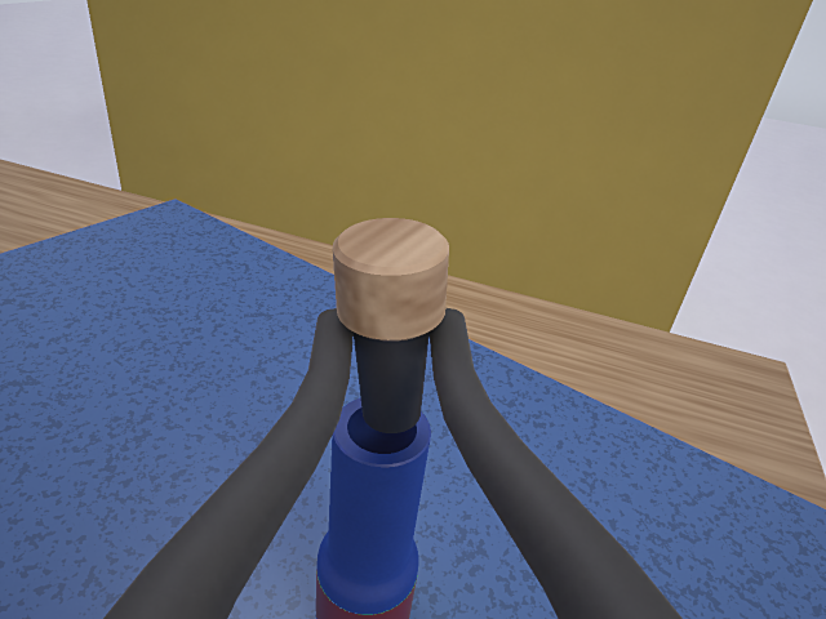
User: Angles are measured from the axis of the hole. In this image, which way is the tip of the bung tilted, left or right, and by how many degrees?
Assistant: Right, 5 degrees
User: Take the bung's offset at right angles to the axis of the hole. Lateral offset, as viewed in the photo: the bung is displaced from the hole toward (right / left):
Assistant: Right
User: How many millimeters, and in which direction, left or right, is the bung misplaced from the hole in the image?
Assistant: 2 mm, right
